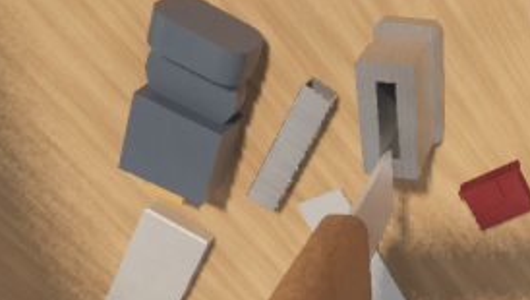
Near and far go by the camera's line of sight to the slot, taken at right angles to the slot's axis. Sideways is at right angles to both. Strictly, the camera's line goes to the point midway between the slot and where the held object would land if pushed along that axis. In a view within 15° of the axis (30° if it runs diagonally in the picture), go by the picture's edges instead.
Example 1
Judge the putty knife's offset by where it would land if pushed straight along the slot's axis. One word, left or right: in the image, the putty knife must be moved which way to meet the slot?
left
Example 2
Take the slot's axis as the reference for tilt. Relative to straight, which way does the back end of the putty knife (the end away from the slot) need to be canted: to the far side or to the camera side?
Far side
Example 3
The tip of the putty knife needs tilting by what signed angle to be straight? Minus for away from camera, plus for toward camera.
+3.7°
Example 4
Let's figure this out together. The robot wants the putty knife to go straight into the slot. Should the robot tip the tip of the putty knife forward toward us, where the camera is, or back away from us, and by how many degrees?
Forward toward us, 3.7 degrees.
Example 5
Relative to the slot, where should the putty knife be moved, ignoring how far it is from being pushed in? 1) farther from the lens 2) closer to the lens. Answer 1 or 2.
2
